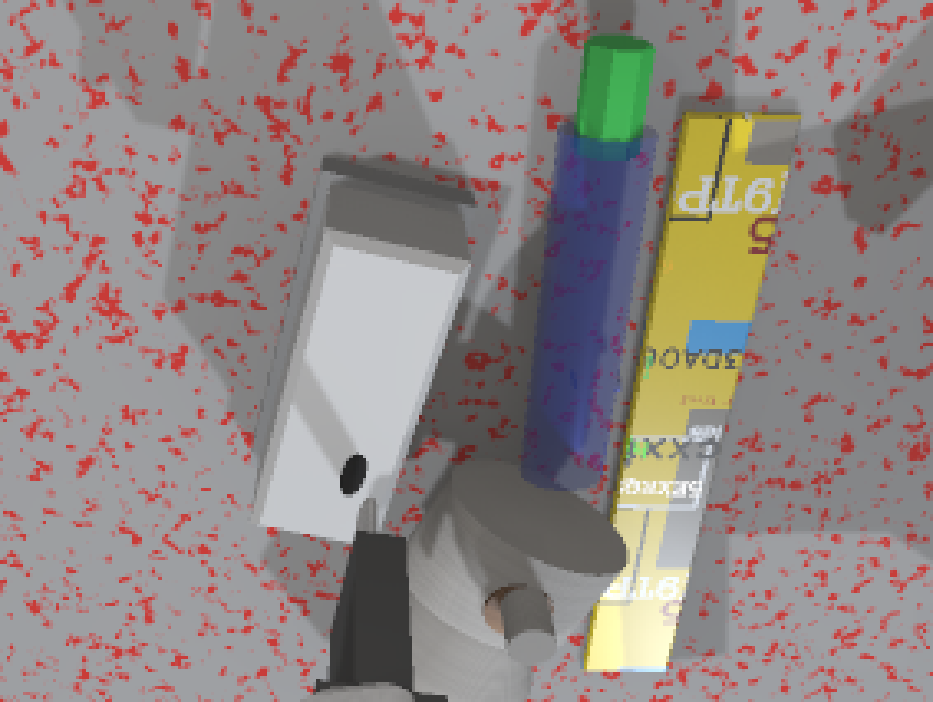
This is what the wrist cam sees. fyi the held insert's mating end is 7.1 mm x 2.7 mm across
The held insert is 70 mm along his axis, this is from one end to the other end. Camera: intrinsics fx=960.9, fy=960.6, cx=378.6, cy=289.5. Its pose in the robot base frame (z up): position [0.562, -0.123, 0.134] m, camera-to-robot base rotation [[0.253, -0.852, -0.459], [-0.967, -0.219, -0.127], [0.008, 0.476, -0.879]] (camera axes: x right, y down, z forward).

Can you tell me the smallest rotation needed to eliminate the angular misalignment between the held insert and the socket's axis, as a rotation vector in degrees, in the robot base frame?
[0, -1, 0]
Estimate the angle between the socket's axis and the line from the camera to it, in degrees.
39 deg
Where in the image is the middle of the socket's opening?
[353, 475]
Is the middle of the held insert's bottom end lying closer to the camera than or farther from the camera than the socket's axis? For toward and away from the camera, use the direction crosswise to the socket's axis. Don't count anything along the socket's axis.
farther
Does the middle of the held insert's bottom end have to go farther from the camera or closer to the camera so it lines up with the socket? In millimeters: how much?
closer, 3.6 mm
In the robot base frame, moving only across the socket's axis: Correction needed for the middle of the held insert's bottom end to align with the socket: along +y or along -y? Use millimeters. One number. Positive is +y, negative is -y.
2.9
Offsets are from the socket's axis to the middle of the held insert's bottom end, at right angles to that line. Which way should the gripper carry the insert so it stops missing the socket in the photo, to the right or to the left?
It should carry it to the left.
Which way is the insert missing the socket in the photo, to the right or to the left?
It's missing it to the right.
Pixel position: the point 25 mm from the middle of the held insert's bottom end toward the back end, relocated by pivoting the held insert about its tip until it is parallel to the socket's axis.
[365, 654]
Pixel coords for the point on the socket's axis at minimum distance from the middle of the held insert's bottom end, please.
[352, 495]
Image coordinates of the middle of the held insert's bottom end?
[366, 514]
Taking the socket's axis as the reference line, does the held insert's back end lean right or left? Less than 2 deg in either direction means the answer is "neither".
neither
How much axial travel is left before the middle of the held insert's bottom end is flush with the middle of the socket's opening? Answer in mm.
4.4 mm
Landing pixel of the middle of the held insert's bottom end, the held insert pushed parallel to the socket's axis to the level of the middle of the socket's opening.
[366, 494]
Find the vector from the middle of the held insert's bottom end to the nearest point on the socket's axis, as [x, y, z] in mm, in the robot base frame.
[3.0, 2.9, 0.0]
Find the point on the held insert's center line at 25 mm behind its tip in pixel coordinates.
[367, 651]
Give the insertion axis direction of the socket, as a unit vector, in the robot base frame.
[0.00, 0.00, -1.00]
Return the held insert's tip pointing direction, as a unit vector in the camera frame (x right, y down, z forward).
[-0.01, -0.46, 0.89]
